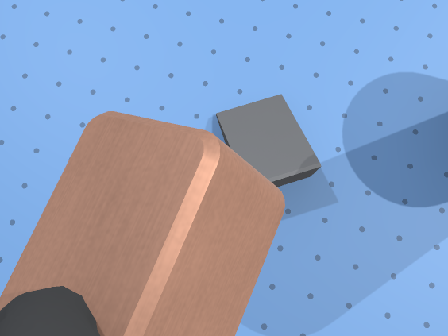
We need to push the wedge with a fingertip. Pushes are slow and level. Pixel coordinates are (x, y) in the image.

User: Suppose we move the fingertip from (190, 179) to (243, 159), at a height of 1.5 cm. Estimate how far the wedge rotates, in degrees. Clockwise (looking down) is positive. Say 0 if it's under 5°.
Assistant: 0
